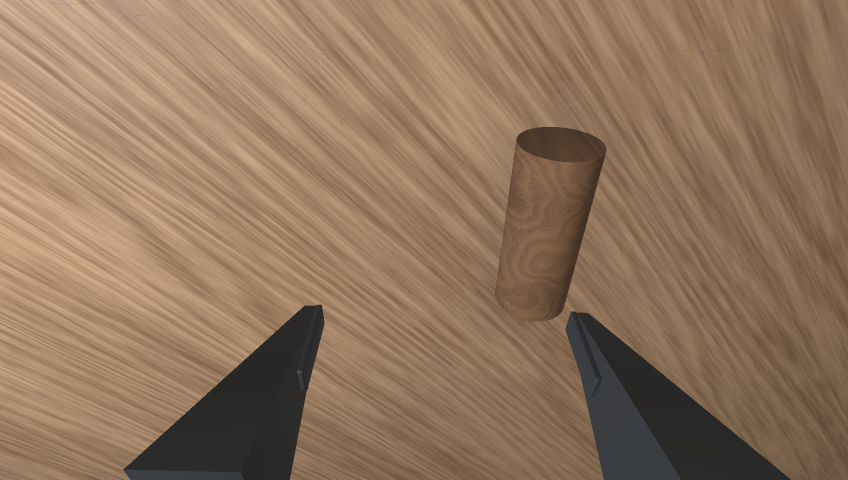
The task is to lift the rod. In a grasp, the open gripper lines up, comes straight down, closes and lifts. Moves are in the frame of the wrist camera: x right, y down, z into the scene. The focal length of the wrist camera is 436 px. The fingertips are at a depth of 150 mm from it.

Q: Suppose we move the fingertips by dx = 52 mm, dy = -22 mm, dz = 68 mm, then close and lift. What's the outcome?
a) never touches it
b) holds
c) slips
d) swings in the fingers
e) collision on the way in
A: c
